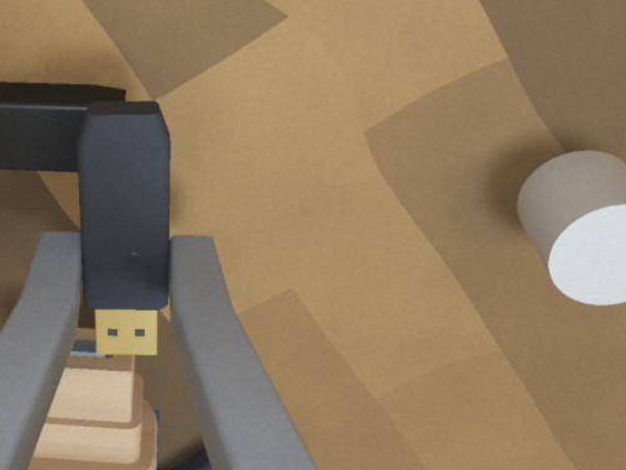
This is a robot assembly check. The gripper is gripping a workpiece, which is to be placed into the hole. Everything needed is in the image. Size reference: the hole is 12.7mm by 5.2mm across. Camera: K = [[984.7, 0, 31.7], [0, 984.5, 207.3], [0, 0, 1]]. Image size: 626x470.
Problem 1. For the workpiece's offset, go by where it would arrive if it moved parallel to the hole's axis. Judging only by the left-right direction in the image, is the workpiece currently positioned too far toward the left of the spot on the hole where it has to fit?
No
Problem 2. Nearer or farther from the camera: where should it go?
farther
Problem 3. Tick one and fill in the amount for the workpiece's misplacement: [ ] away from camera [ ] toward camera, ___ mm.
Toward camera, 2.9 mm
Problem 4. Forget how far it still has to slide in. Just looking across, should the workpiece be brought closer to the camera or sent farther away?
farther away
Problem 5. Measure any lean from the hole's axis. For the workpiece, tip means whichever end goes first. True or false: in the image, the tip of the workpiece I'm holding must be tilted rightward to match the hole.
False
